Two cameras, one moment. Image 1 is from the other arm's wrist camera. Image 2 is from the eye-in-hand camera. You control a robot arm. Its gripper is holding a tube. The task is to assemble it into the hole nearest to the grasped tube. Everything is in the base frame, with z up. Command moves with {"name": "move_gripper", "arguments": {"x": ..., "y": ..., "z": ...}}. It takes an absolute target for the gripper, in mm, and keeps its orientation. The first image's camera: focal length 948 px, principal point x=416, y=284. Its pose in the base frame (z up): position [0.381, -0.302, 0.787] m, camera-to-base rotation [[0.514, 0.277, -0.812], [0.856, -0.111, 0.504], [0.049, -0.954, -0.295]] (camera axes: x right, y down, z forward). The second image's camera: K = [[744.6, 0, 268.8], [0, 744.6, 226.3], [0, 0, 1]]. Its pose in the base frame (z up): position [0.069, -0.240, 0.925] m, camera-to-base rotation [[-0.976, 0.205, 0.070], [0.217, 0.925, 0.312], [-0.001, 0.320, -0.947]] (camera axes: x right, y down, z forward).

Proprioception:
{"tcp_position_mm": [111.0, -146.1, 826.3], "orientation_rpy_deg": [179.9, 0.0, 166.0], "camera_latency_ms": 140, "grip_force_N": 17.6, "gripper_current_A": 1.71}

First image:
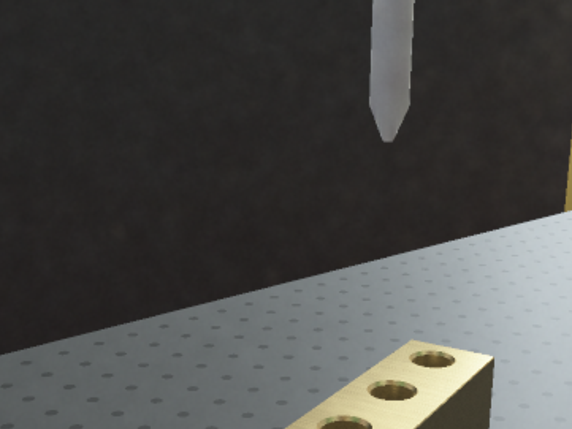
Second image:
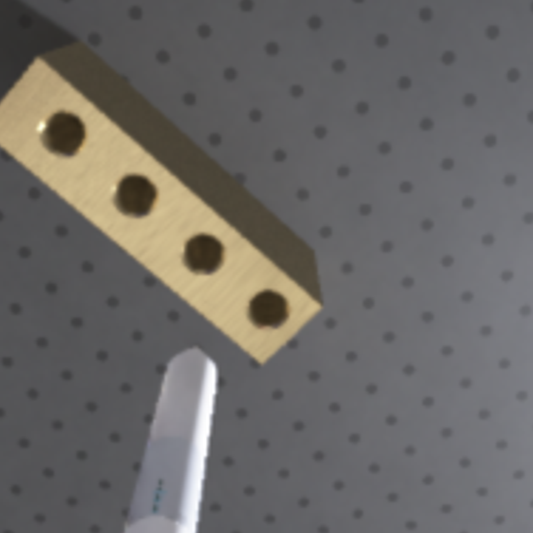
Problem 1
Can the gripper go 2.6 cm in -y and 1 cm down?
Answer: {"name": "move_gripper", "arguments": {"x": 111.0, "y": -172.1, "z": 816.3}}
